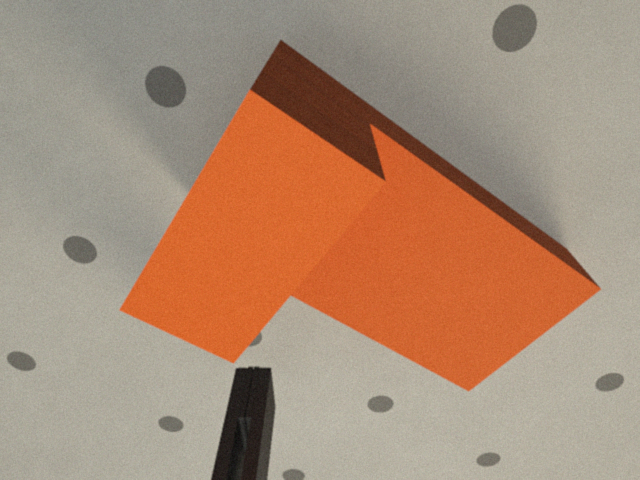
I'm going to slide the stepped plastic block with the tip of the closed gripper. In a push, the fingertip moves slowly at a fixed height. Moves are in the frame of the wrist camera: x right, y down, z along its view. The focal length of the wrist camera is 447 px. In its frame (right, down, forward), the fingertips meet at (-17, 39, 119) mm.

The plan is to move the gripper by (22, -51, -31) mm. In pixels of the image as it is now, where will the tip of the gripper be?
(349, 178)

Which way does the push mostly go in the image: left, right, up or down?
up

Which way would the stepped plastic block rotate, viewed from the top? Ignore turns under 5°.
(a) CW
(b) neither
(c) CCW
a

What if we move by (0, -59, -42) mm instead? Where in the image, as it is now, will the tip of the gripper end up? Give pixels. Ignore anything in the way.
(221, 123)
